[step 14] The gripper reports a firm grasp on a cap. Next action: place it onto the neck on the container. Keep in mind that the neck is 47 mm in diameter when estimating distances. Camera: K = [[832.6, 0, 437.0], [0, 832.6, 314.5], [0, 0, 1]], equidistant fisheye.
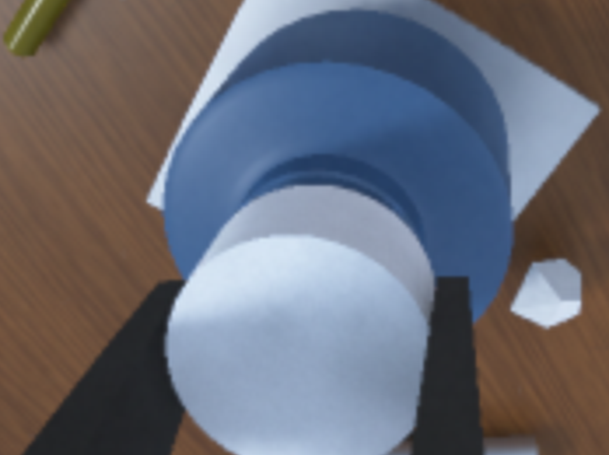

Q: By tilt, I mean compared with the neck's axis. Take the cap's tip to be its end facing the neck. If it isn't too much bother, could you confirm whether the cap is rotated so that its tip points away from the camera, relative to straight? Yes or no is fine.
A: Yes

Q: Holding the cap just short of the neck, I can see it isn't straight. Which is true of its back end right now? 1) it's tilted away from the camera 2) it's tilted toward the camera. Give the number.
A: 2
